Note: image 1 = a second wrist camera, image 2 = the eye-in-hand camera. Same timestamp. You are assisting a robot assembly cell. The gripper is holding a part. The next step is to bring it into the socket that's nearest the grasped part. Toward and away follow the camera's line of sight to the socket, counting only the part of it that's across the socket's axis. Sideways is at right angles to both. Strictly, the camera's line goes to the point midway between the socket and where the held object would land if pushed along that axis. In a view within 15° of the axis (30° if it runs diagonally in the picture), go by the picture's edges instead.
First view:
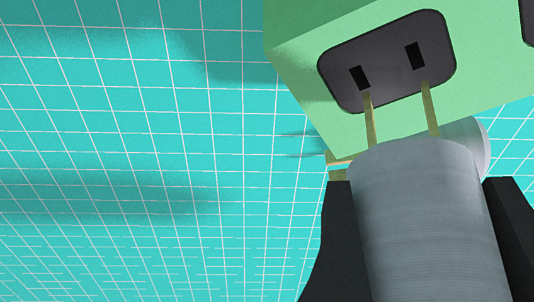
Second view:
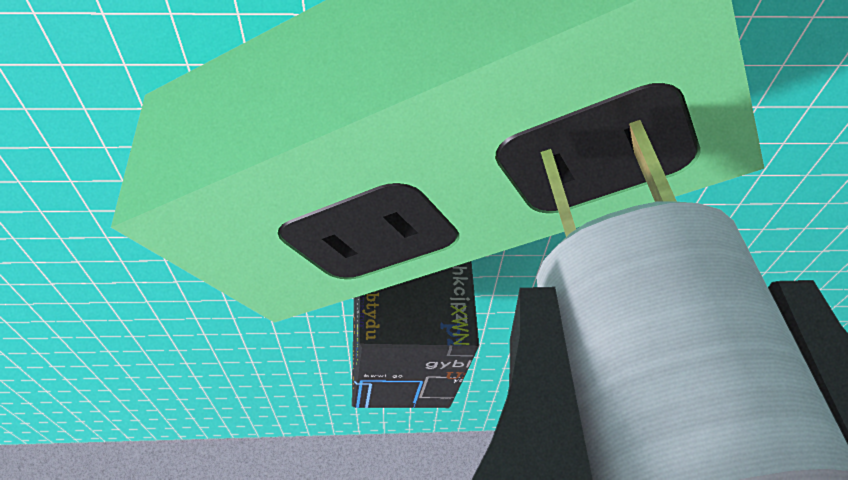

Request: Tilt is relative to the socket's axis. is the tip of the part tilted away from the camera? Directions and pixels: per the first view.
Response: no
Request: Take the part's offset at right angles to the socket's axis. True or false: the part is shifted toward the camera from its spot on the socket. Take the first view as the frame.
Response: False
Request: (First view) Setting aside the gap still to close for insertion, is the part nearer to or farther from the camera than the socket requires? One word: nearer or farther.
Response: farther
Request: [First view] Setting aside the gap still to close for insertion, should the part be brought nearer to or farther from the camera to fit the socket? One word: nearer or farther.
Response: nearer
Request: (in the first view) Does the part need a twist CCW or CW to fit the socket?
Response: It needs a 9° twist CCW.
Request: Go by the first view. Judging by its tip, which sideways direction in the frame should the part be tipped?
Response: Left
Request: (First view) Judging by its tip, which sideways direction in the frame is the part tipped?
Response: Right
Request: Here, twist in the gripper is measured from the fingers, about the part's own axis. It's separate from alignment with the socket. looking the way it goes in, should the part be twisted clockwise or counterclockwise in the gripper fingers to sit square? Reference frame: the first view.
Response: clockwise
